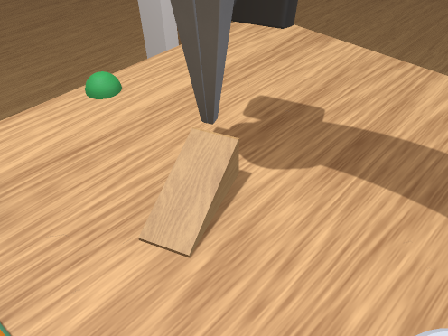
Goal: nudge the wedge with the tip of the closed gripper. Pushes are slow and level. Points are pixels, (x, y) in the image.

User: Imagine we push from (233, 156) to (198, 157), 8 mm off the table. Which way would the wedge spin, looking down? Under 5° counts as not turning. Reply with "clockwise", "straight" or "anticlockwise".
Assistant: anticlockwise
